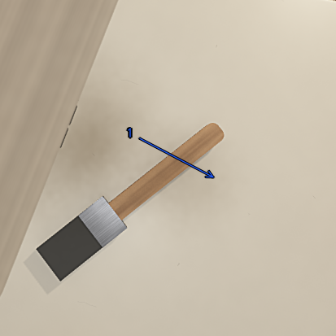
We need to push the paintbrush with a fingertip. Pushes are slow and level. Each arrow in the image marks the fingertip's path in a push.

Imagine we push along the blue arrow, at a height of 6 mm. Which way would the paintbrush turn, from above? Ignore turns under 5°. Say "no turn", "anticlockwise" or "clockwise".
clockwise
